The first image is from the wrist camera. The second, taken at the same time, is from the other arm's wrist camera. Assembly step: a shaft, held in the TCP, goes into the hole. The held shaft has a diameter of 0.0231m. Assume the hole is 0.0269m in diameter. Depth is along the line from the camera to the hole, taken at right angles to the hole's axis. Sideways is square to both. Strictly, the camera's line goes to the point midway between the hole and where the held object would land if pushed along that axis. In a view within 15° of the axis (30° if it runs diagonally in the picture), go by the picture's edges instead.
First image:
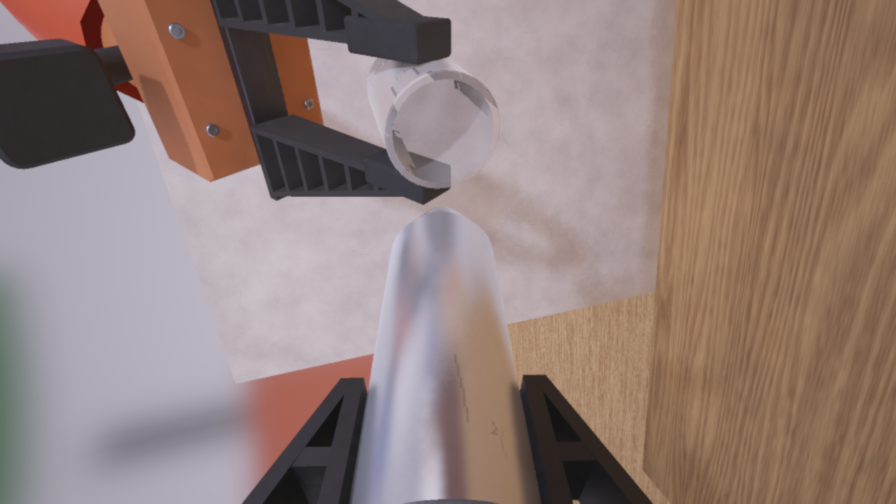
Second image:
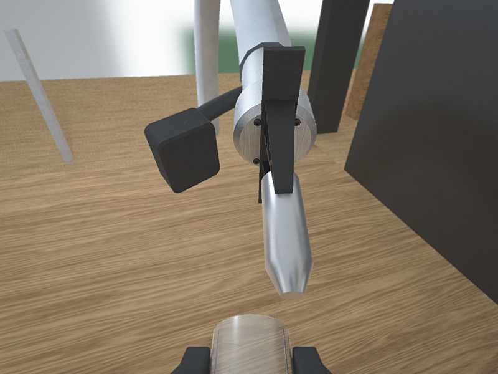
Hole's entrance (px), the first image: (444, 134)
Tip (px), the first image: (441, 225)
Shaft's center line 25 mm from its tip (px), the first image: (442, 291)
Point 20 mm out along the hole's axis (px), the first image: (467, 166)
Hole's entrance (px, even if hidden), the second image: (251, 333)
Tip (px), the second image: (292, 295)
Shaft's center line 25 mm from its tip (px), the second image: (286, 245)
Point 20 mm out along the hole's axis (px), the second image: (251, 289)
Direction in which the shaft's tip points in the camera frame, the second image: [0.01, 0.77, -0.63]
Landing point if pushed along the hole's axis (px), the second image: (296, 328)
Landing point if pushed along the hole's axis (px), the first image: (429, 199)
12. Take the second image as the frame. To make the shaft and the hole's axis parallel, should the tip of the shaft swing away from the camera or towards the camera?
Towards
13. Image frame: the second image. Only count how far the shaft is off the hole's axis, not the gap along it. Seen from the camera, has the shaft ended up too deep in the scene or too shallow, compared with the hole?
Too shallow
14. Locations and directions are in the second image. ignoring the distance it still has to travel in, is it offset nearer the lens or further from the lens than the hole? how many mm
nearer the lens, 2.9 mm
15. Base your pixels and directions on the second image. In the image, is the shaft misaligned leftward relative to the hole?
No
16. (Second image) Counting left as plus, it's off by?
-18.4 mm
